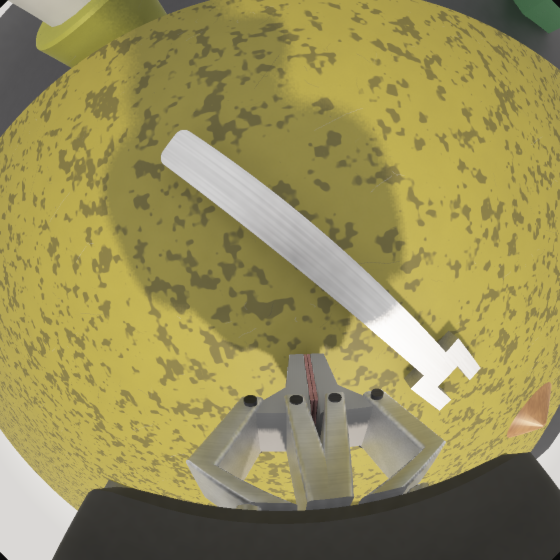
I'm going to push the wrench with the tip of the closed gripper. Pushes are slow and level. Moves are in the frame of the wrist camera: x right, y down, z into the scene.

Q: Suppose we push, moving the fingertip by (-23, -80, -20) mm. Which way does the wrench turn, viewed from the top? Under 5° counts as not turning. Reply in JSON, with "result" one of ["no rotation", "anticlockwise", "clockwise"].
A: {"result": "clockwise"}
